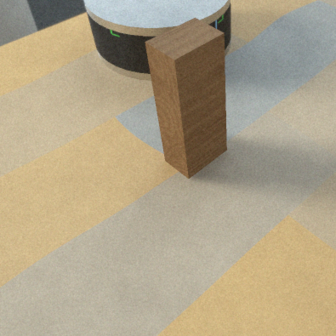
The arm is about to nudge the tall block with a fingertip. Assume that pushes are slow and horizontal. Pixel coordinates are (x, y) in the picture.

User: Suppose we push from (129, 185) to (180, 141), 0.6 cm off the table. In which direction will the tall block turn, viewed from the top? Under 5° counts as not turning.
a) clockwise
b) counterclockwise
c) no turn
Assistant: a
